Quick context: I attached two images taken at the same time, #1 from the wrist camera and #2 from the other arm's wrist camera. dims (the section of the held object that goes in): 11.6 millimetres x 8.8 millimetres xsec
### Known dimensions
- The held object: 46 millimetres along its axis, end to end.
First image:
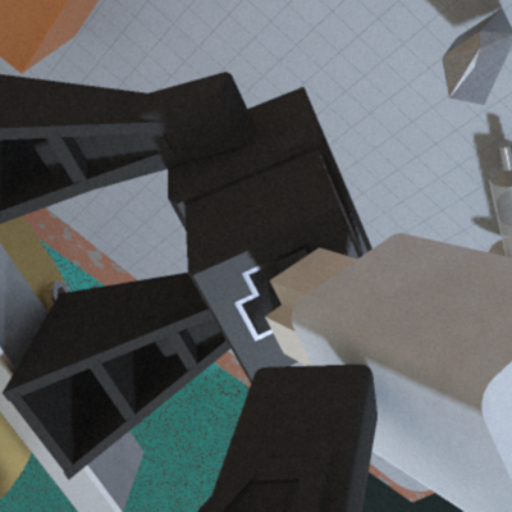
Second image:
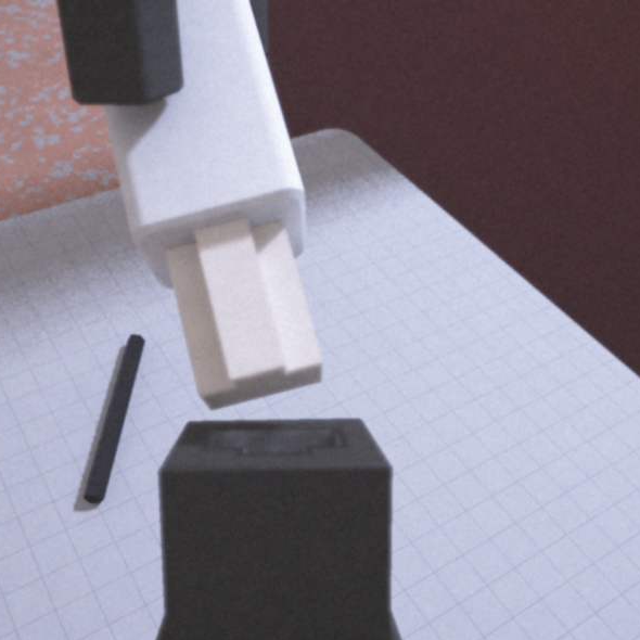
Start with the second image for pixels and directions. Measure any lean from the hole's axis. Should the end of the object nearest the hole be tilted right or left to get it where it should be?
left
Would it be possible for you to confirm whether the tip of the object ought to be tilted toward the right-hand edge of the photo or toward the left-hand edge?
It ought to be tilted toward the left-hand edge.
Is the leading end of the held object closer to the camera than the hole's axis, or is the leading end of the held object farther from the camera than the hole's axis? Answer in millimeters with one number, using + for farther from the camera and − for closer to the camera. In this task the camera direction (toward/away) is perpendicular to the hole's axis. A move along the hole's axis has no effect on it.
2
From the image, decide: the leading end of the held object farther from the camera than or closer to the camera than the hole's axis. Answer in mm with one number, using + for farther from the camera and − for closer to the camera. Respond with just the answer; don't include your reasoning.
2
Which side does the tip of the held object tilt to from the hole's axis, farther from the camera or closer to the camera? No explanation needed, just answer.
closer
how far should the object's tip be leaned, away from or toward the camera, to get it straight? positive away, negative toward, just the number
+23°
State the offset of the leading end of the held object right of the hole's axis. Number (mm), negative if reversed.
-1
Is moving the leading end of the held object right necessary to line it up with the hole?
yes
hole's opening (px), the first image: (295, 298)
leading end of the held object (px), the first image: (314, 305)
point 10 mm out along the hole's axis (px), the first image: (307, 350)
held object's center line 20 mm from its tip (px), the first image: (402, 342)
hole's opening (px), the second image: (274, 438)
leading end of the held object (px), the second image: (264, 389)
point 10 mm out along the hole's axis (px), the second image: (273, 329)
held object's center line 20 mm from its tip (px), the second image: (216, 203)
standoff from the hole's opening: 4 mm
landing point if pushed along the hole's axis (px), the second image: (264, 433)
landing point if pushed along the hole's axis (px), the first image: (309, 284)
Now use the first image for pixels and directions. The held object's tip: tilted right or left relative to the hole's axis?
left
